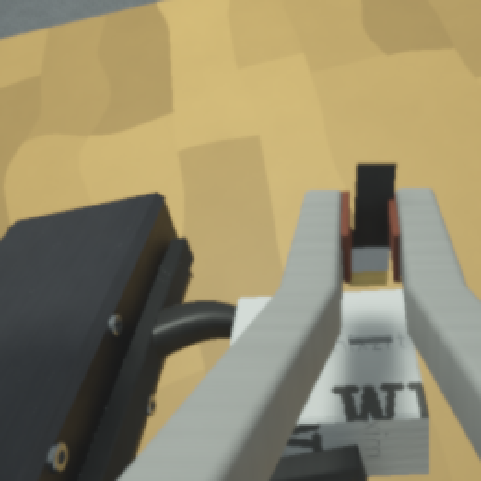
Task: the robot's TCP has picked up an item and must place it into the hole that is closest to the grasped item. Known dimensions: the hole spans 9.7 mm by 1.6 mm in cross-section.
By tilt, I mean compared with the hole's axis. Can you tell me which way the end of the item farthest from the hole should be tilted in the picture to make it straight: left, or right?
Left

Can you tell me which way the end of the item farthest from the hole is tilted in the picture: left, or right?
Right

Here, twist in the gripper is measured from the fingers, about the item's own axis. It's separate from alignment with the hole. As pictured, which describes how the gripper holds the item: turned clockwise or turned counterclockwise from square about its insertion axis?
It's held turned counterclockwise from square.

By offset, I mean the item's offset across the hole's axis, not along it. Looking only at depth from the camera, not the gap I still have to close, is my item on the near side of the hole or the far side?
It's on the far side.

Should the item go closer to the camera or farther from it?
Closer
